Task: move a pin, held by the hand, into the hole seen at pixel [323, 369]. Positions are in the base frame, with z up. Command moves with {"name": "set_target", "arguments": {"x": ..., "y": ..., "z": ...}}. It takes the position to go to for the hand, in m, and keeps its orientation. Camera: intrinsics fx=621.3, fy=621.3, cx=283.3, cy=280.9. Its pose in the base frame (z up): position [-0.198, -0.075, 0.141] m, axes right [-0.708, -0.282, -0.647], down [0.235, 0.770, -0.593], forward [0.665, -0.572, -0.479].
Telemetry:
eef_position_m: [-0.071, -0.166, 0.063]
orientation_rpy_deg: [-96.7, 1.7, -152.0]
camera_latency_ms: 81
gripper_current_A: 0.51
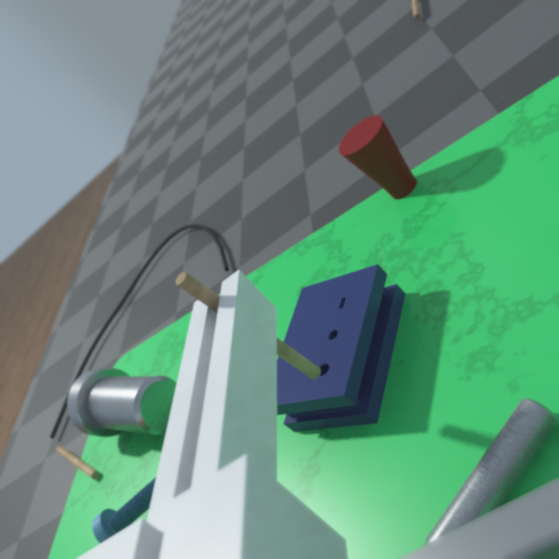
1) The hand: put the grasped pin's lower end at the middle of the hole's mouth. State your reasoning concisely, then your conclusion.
Now at [-0.071, -0.166, 0.063]
Move by [0.008, -0.009, -0.009]
x: -0.071 + 0.008 = -0.063
y: -0.166 - 0.009 = -0.175
z: 0.063 - 0.009 = 0.054
Answer: {"name": "set_target", "arguments": {"x": -0.063, "y": -0.175, "z": 0.054}}
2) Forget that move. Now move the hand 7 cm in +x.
{"name": "set_target", "arguments": {"x": -0.001, "y": -0.166, "z": 0.063}}
